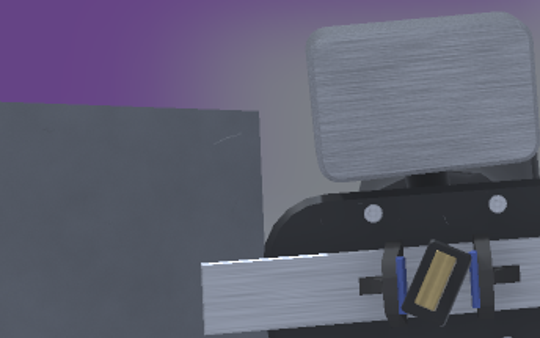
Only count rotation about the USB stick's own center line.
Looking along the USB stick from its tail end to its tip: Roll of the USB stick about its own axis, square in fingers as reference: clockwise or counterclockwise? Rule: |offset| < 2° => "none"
Counterclockwise
